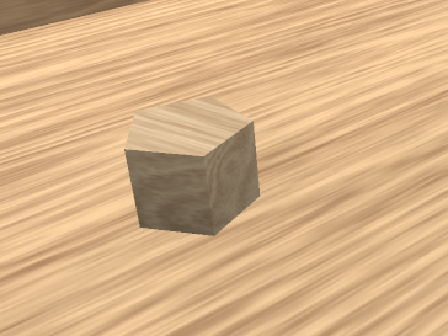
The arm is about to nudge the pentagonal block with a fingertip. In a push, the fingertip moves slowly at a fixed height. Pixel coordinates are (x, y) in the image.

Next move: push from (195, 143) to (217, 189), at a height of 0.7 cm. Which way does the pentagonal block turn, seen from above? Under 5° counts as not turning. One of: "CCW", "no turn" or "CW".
CW
